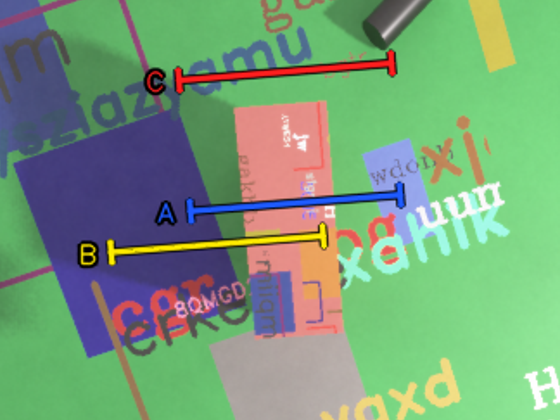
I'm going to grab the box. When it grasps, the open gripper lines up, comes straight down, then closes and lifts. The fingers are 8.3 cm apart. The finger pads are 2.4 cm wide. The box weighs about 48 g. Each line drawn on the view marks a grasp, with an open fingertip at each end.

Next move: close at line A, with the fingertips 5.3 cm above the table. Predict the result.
It's held firmly, and lifts cleanly.
